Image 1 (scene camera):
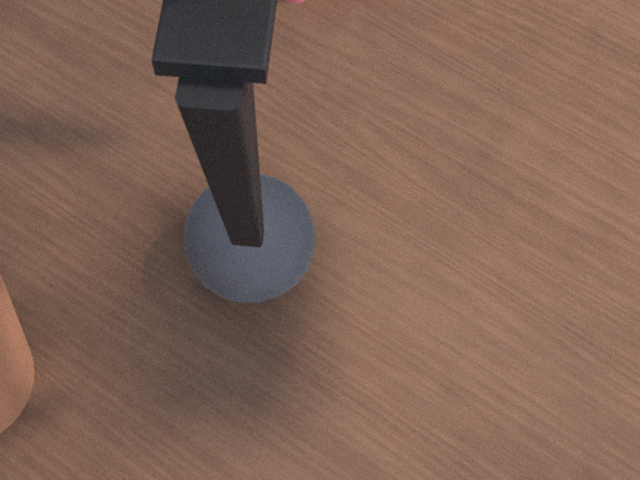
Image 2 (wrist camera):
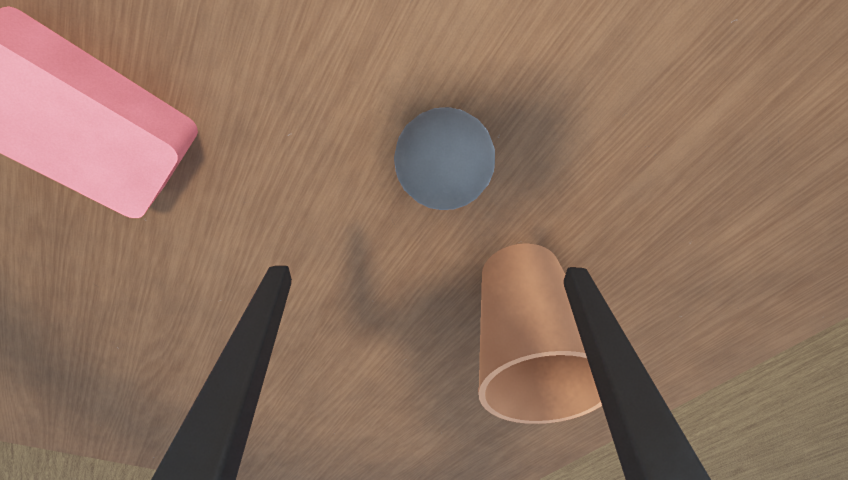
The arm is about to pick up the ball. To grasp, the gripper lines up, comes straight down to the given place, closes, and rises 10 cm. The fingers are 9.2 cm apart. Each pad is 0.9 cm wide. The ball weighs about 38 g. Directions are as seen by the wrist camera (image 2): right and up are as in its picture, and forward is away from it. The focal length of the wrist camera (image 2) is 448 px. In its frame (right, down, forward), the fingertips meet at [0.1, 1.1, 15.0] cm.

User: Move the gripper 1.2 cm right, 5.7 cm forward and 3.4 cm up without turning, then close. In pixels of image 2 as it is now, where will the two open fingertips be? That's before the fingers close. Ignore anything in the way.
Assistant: [352, 190] and [552, 192]

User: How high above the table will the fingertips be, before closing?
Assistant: 4.8 cm

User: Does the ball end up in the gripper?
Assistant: No
